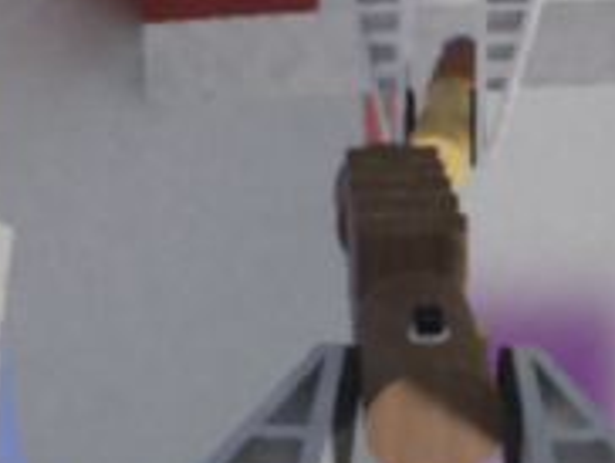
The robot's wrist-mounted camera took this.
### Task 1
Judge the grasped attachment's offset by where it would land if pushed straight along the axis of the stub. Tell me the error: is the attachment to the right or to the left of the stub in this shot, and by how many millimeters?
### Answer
To the left, 8 millimeters

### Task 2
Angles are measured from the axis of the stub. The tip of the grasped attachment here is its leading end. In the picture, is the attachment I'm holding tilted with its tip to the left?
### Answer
Yes

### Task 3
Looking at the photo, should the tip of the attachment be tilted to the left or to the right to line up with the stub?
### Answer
To the right.

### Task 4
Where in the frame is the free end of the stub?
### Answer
x=433, y=167

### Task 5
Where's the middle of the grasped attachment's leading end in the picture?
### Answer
x=384, y=188

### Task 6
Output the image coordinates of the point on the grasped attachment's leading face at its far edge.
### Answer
x=370, y=232

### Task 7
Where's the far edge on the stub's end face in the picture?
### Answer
x=424, y=195

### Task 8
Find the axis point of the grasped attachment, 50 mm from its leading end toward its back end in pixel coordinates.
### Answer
x=410, y=311

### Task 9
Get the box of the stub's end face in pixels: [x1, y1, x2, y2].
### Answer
[402, 137, 465, 197]

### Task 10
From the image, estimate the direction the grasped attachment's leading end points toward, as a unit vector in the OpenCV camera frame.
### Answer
[-0.10, -0.29, 0.95]

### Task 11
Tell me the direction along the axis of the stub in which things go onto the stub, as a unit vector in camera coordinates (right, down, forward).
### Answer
[0.11, -0.28, 0.95]

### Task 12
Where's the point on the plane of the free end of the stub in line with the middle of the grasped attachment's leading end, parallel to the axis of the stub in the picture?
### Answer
x=397, y=154

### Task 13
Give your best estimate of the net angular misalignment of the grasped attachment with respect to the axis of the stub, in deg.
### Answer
12 deg
